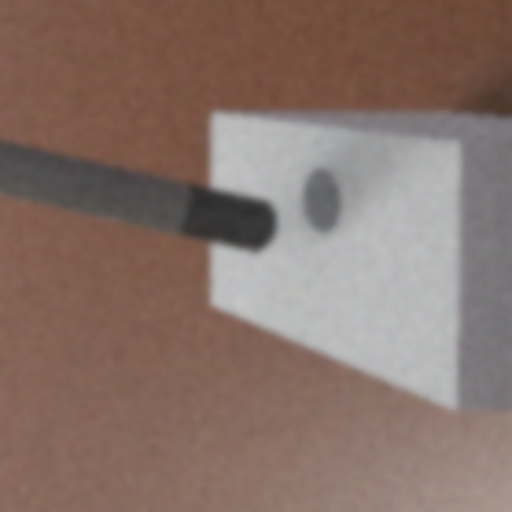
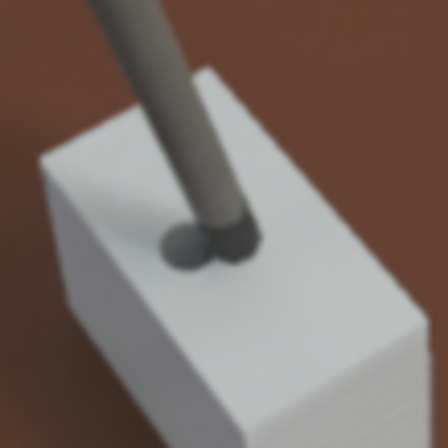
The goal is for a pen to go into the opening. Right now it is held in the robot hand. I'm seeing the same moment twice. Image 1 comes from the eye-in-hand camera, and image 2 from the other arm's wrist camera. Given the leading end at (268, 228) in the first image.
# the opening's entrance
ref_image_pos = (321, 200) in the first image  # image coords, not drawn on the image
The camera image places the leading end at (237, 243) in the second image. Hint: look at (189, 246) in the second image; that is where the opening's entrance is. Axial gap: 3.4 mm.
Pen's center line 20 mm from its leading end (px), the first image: (110, 192)
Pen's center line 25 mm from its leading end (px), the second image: (193, 151)
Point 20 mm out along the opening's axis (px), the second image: (175, 147)
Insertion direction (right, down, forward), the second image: [0.09, 0.75, 0.65]
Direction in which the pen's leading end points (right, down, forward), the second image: [0.24, 0.60, 0.77]
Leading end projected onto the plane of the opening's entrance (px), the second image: (238, 259)
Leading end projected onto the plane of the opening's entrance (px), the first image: (295, 228)
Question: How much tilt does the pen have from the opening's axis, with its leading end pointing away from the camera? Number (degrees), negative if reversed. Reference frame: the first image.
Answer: -3
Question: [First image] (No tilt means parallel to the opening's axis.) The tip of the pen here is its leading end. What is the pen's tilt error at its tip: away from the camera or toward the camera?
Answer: The tip is off by 3° toward the camera.
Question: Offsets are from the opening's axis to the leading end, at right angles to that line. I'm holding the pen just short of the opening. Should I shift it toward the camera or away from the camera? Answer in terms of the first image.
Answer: I should shift it toward the camera.
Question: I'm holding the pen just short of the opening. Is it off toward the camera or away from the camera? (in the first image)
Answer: It's off away from the camera.
